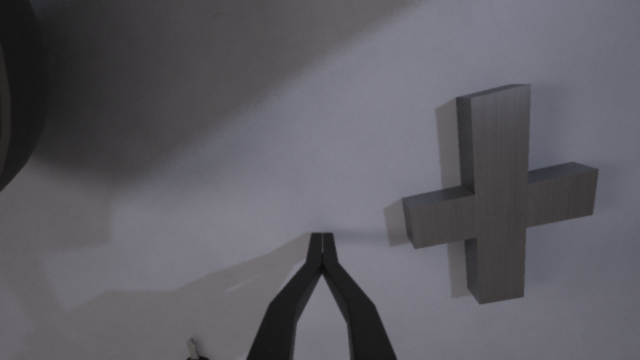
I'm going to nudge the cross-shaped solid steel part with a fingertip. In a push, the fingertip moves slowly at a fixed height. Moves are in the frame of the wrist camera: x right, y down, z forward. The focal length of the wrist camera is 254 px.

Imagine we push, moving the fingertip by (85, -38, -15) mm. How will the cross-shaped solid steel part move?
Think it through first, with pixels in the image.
The push goes from (322, 238) to (460, 182).
In the image, it goes mostly right.
The center of mass is at (492, 206).
The push's line passes above the center of mass.
Pushing right, above the center of mass, turns it clockwise.
Answer: It slides, and turns clockwise by about 20° (seen from above).

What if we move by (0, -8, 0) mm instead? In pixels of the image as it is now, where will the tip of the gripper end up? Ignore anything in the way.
(322, 227)

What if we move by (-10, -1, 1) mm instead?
(307, 237)

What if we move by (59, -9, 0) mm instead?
(409, 226)
